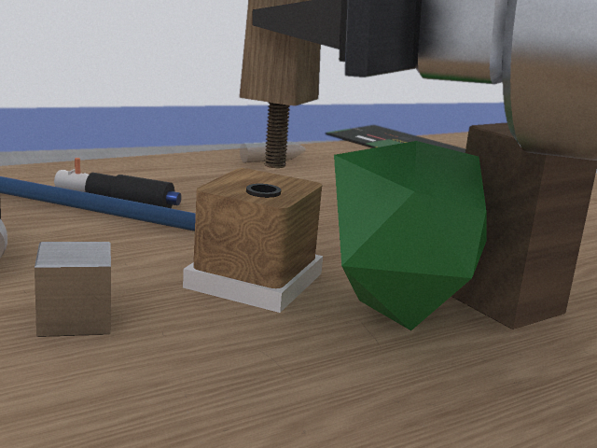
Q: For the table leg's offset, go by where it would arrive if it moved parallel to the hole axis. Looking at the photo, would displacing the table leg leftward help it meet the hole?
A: Yes
